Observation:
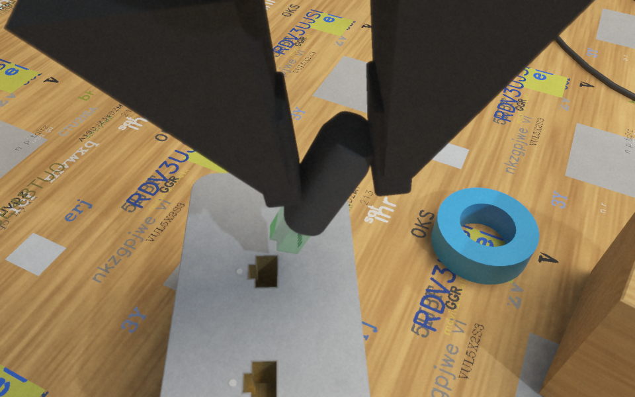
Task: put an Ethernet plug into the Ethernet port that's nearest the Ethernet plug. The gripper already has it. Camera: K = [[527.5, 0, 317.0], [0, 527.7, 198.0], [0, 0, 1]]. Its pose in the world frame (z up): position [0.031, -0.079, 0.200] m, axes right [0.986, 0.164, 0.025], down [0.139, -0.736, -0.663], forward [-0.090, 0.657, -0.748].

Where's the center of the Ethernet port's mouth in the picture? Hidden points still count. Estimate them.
(266, 271)

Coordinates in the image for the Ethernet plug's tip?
(287, 235)

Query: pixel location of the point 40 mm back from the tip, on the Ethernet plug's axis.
(339, 156)

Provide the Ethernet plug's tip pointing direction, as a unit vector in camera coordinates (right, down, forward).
[-0.37, 0.54, 0.76]

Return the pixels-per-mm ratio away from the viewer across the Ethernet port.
2.7

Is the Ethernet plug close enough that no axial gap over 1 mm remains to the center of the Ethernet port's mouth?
no

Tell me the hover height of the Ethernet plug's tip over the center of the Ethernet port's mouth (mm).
13.5 mm

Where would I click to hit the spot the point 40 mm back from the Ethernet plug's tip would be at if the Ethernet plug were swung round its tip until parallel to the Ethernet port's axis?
(284, 136)

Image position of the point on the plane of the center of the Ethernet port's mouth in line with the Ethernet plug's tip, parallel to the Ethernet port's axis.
(287, 261)

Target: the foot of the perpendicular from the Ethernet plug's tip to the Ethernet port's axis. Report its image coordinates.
(264, 245)

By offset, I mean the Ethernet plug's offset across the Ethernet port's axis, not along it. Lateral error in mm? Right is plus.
6.9 mm

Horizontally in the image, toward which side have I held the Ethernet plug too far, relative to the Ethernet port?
The right.

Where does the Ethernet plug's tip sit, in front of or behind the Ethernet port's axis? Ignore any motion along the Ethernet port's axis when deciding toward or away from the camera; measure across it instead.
behind

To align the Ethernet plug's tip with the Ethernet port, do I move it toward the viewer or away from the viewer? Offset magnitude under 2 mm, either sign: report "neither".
toward

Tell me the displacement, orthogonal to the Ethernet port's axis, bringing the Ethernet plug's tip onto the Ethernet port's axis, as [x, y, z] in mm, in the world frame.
[-5.9, -4.9, 0.0]

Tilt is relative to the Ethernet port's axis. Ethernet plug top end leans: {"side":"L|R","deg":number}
{"side":"R","deg":19}

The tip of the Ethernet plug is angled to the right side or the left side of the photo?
It is angled to the left side.

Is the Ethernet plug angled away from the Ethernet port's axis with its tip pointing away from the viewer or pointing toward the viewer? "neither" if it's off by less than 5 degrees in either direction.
away

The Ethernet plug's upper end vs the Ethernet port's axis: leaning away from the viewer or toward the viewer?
toward

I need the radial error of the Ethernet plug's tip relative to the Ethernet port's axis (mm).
7.6 mm
